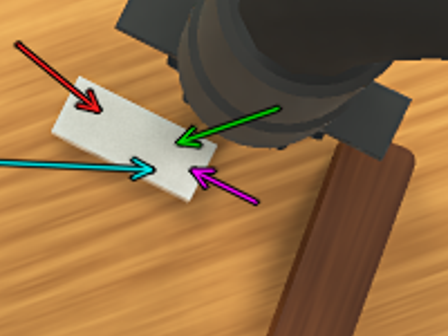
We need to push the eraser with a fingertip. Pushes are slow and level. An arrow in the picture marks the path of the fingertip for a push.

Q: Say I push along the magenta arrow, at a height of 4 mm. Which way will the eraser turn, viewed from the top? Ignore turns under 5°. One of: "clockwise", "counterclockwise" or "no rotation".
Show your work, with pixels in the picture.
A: The push goes from (256, 202) to (193, 170).
In the picture, it goes mostly left.
The center of mass is at (133, 139).
The push's line passes through the center of mass.
Pushing left, through the center of mass, slides it with almost no turn.
Answer: no rotation
